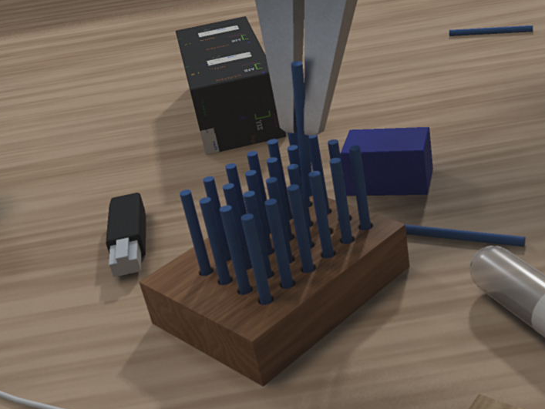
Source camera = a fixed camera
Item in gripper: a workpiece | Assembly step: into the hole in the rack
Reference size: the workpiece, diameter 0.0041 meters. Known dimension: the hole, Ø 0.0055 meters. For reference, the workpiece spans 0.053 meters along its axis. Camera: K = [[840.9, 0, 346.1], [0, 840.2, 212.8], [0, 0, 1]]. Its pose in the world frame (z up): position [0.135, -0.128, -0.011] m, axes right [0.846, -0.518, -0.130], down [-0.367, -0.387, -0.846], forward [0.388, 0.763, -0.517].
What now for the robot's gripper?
Swing the workpiece's upper end 4° left and 2° farther from the camera, pivoting on its tip. Move the workpiece 4.3 mm right and 2.3 mm closer to the camera. Then guide it straight in.

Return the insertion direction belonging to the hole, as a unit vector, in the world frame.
[0.00, 0.00, -1.00]

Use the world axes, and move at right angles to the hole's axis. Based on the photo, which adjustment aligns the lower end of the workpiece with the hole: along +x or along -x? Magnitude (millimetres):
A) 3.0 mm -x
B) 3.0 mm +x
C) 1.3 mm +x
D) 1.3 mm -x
B
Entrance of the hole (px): (326, 231)
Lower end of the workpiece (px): (308, 194)
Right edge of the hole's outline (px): (333, 230)
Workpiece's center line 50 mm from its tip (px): (297, 72)
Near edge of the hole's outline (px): (327, 235)
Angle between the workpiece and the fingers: 19°
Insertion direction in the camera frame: [0.13, 0.85, 0.52]
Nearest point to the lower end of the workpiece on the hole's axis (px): (320, 195)
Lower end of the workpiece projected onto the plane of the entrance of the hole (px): (314, 230)
